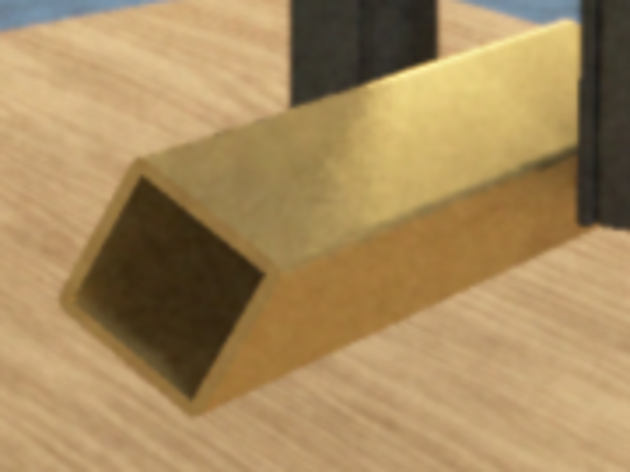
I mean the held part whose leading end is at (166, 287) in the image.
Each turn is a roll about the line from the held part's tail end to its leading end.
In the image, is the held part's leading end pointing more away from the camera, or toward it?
Toward
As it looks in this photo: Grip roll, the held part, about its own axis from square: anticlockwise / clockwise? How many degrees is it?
Clockwise, 30.4 deg
